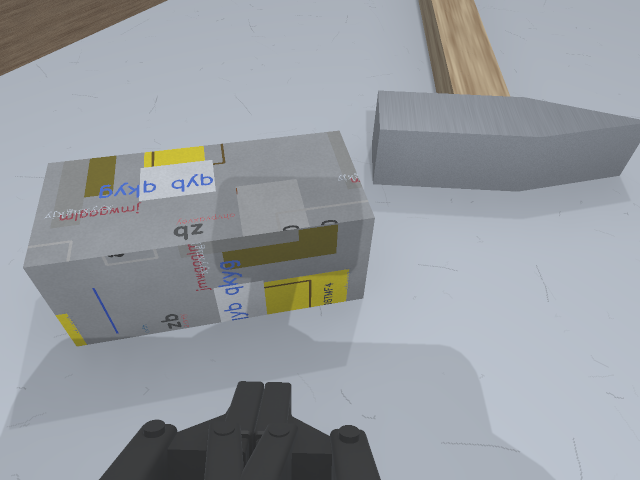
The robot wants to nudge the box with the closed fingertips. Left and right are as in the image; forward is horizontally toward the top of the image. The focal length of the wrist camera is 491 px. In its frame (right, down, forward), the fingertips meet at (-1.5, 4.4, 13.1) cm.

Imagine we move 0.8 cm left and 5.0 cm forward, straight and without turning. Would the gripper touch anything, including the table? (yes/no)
yes

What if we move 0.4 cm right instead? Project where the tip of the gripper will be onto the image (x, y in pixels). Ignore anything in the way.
(278, 404)

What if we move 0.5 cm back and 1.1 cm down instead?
(265, 437)

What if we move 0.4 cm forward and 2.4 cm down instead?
(271, 427)
